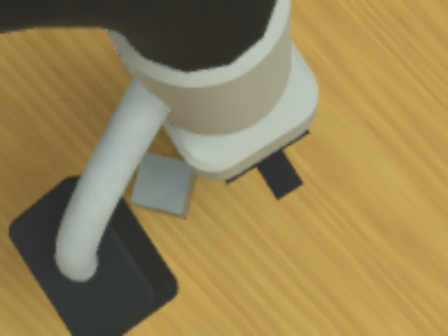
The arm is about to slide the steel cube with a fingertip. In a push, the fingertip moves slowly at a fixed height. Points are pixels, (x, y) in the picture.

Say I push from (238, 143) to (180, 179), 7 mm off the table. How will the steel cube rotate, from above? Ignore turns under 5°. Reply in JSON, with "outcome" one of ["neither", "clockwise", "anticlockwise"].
{"outcome": "neither"}
